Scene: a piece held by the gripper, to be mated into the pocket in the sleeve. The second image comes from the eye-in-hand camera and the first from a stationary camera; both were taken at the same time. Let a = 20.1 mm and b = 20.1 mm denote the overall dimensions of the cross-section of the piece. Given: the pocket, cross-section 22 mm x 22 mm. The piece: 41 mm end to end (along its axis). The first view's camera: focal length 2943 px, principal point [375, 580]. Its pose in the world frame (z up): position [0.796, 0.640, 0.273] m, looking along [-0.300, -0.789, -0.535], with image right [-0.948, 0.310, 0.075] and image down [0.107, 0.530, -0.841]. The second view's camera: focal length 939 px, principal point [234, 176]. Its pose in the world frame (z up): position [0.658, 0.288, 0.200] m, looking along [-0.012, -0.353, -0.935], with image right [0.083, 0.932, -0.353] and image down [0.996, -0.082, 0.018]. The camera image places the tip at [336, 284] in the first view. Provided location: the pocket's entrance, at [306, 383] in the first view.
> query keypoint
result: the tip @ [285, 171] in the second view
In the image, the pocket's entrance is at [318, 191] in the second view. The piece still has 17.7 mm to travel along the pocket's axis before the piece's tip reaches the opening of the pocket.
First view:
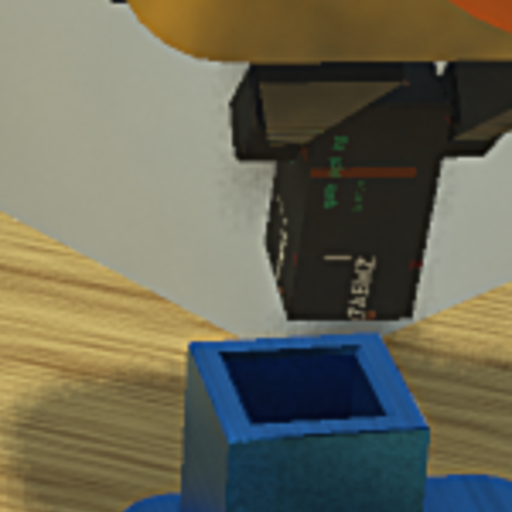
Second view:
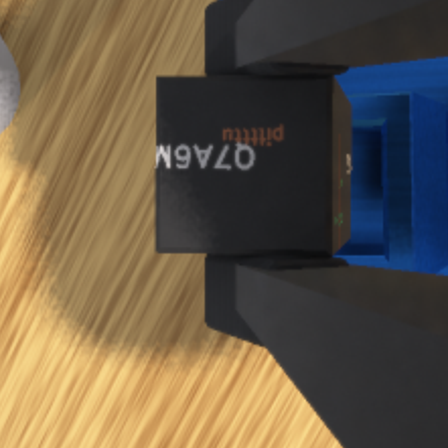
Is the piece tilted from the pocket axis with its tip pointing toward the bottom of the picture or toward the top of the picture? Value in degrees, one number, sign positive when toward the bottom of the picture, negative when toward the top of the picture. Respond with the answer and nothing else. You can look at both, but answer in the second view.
1

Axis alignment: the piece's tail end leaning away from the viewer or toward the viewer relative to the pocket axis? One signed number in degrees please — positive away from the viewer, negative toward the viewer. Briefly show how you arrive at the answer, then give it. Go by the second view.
If it were straight, the piece would be seen about 18° from end-on
It's seen about 7° from end-on
Its tail end leans 18 - 7 = 11° toward the viewer, so its tip points away from the viewer
=> -11

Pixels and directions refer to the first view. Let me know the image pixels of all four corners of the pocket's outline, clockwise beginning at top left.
[226, 355], [356, 348], [389, 413], [255, 421]

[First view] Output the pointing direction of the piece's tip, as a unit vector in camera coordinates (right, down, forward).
[-0.15, 0.73, 0.67]

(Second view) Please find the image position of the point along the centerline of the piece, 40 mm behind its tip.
[242, 164]

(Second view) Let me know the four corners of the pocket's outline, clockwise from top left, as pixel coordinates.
[256, 130], [380, 125], [382, 256], [259, 254]

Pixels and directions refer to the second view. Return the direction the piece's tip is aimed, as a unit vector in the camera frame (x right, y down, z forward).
[0.17, 0.01, 0.98]

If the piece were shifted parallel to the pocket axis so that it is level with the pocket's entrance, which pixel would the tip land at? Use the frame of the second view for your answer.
[316, 169]

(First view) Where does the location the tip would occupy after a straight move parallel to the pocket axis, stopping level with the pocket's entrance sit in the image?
[329, 382]

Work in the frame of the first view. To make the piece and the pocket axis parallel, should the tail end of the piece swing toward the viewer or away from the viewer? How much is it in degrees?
Away, 10°

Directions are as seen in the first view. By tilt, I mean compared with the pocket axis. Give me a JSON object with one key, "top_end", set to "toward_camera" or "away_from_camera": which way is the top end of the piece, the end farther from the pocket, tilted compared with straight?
{"top_end": "toward_camera"}
